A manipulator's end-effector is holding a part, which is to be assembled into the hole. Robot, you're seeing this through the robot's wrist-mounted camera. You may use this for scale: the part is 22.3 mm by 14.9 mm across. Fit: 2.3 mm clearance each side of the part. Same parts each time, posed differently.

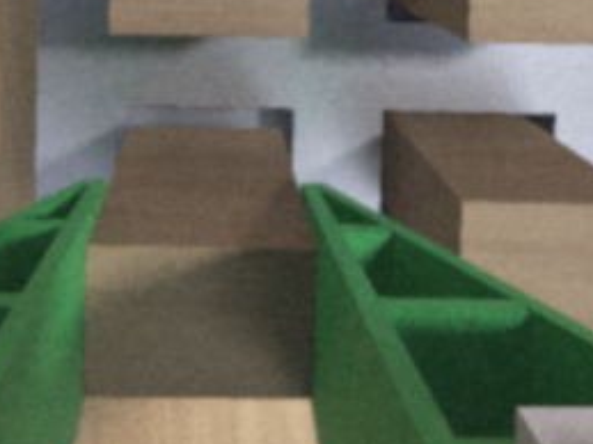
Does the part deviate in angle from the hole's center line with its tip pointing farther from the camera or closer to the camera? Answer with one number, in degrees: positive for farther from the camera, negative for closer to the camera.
0

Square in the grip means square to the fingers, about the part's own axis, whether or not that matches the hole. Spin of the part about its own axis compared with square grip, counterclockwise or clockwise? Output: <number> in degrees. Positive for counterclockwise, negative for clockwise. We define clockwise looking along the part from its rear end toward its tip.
0

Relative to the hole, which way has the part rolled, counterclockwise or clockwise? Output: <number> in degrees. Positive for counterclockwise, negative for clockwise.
0

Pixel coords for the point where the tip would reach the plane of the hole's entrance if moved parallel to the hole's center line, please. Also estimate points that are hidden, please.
(204, 169)

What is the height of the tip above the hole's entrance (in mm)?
2.7 mm

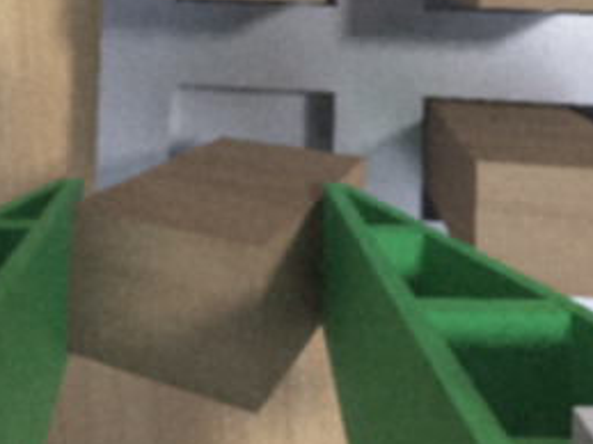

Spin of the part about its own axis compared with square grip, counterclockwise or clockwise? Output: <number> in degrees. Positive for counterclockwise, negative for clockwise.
-1

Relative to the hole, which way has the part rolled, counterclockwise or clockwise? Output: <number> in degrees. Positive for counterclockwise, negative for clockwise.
0

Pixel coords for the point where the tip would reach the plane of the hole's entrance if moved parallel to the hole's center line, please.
(292, 175)

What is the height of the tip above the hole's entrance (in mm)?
11.1 mm

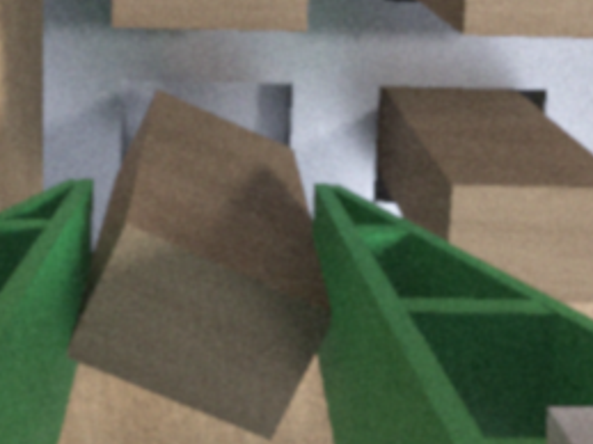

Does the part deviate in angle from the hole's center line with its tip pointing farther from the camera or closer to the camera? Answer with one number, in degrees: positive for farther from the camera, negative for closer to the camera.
0

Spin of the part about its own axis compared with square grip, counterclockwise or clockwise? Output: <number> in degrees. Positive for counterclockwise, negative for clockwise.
-23

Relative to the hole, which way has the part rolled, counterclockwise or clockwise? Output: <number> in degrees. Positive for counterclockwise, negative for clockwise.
-23

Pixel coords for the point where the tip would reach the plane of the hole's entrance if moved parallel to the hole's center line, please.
(205, 143)

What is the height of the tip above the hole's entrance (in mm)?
6.9 mm

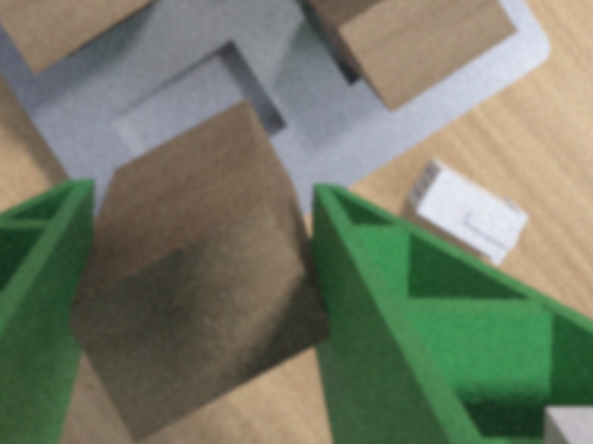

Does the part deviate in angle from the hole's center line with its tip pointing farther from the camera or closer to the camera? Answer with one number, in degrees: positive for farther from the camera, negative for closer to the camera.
0

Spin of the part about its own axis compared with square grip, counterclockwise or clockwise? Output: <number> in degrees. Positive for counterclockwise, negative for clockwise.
30

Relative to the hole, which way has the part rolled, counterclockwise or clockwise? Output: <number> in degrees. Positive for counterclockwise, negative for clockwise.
-4

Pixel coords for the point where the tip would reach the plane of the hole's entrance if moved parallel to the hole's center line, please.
(205, 123)

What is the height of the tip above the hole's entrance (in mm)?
26.4 mm

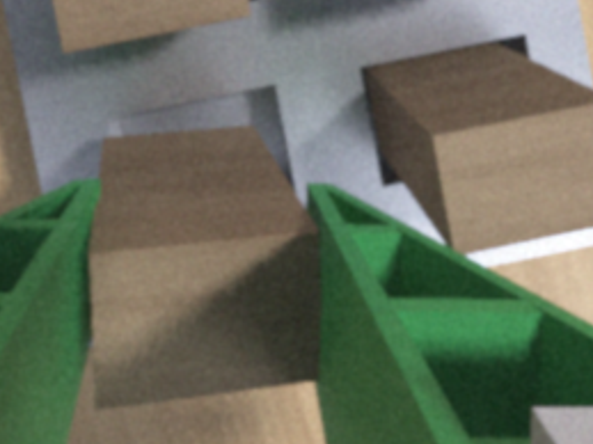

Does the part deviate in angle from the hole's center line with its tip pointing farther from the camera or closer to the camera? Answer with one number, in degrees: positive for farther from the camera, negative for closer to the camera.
2

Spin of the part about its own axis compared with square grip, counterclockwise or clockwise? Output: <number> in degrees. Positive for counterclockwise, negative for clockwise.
4

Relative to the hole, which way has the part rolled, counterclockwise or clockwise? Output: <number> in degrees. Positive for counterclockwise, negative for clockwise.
-9

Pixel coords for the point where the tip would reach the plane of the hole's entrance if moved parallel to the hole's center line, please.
(183, 165)

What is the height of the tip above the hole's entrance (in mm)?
6.2 mm

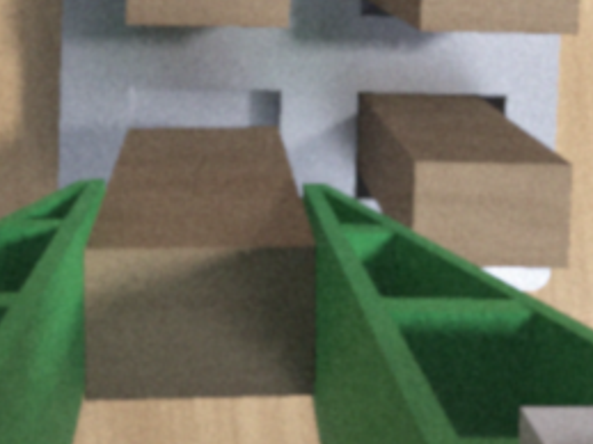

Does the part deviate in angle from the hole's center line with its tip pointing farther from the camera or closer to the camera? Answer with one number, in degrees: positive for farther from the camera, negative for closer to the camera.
0

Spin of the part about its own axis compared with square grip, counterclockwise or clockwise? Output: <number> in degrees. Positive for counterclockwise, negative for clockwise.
2

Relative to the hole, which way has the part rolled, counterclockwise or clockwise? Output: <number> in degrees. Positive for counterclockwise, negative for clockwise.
2

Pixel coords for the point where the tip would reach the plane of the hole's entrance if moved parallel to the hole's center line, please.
(205, 132)

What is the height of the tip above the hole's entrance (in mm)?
20.7 mm

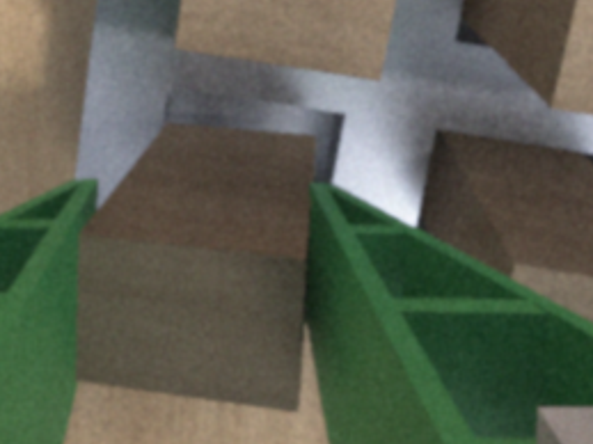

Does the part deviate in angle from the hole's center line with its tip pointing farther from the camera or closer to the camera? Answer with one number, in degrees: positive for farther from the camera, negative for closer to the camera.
7

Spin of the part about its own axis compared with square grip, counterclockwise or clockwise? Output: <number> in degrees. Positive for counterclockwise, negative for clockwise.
-1

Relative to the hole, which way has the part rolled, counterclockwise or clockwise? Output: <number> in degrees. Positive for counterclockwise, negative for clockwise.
7

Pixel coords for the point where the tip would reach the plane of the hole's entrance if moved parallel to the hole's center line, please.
(239, 169)

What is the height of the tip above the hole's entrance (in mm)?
2.7 mm
